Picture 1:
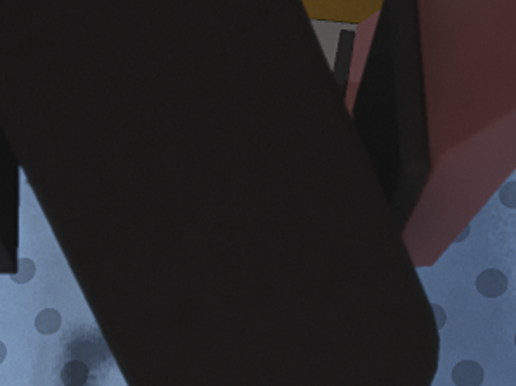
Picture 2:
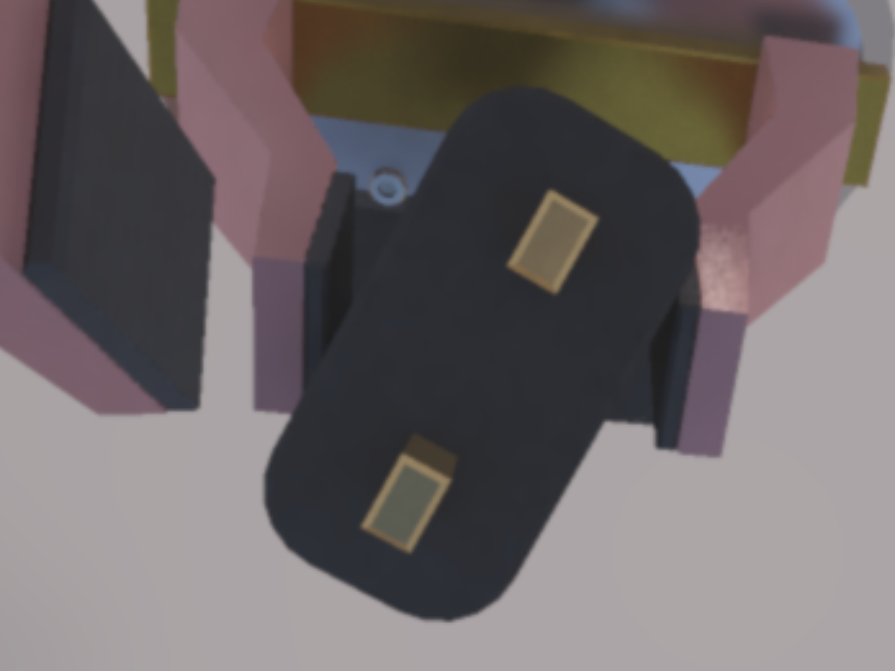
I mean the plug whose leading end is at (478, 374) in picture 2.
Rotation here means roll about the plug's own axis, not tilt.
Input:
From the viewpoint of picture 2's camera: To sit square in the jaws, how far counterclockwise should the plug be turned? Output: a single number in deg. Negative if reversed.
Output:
23.7
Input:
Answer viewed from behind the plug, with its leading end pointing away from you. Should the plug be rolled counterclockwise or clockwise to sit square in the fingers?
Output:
clockwise
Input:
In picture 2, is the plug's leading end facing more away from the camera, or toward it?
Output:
toward
